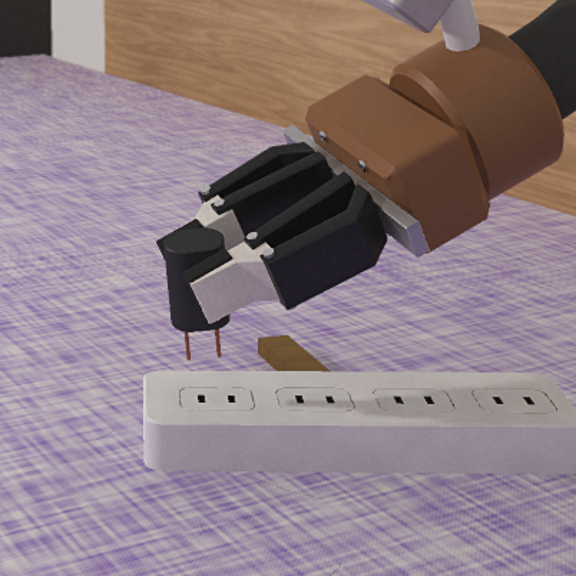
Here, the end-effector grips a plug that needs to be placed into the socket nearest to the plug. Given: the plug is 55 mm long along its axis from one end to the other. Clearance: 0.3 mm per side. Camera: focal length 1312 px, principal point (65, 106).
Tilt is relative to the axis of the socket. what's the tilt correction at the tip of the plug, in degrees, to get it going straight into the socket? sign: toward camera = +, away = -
+12°
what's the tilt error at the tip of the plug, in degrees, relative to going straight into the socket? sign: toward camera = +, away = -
-12°
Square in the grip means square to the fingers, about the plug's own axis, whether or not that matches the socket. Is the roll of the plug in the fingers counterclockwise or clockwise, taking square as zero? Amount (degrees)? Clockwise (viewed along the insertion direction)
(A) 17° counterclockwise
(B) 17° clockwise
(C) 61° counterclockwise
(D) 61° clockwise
B
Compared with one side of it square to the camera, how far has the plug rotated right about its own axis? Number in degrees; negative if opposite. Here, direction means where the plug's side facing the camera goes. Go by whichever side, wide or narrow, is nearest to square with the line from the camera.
2
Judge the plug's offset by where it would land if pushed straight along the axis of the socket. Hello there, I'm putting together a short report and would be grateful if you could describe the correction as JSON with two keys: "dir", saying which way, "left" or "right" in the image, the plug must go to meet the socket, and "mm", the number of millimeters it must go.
{"dir": "right", "mm": 5}
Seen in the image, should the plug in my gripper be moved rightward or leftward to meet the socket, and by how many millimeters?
Rightward, 5 mm
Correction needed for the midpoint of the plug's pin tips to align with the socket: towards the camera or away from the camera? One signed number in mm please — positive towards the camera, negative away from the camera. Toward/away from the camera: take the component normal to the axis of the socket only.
-4
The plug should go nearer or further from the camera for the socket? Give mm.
Further, 4 mm.
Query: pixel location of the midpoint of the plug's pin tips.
(203, 355)
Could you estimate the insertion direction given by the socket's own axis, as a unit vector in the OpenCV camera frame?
[0.01, 0.98, 0.18]
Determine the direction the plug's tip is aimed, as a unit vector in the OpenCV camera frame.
[0.11, 0.92, 0.37]
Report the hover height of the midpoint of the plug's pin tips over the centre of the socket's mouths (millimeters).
21 mm
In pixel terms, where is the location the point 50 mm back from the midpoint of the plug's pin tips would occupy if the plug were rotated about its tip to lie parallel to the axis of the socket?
(204, 240)
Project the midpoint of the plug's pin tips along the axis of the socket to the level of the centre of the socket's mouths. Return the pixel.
(203, 402)
